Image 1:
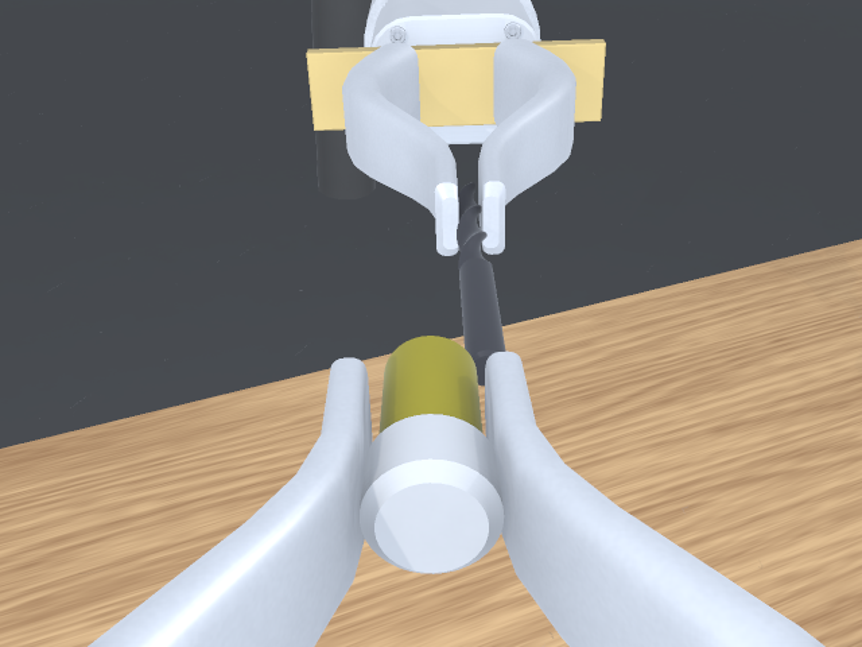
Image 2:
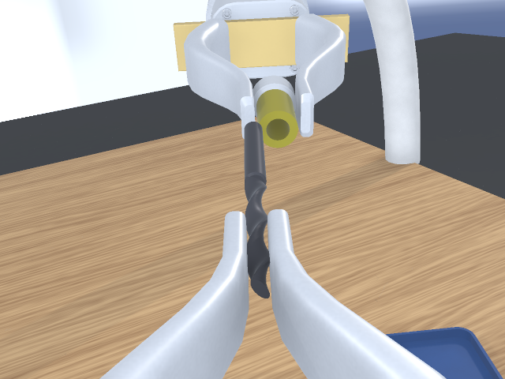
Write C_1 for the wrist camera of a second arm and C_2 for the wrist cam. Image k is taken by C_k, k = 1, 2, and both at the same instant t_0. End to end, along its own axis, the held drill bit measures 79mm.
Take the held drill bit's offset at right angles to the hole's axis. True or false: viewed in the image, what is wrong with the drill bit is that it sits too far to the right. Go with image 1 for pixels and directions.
True
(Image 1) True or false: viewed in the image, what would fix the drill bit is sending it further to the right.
False
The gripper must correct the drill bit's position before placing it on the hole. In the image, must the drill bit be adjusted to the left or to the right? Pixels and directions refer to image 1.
To the left
